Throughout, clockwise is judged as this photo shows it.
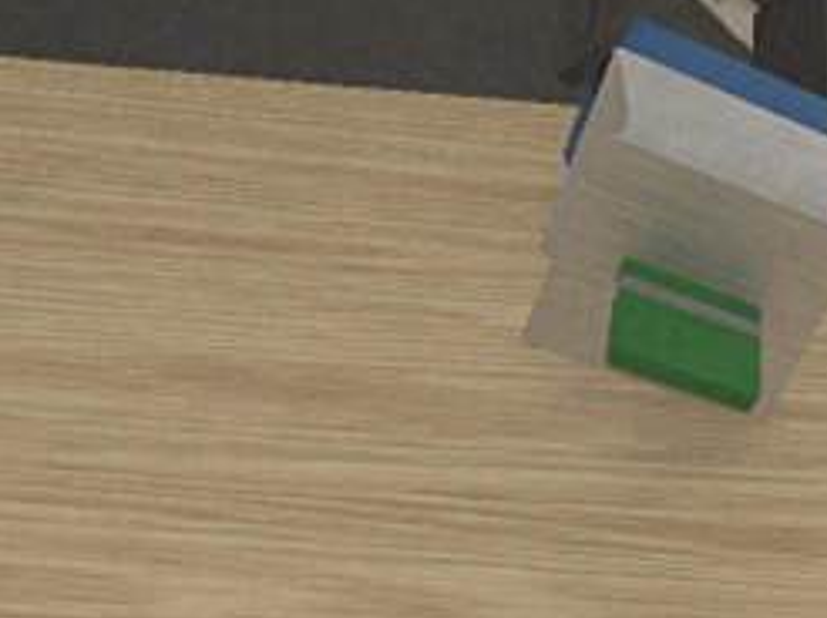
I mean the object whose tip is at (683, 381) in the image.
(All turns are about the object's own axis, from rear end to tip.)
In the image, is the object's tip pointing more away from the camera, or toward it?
toward
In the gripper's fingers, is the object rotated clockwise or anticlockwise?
anticlockwise
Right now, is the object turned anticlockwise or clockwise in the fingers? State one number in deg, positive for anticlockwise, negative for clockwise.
22
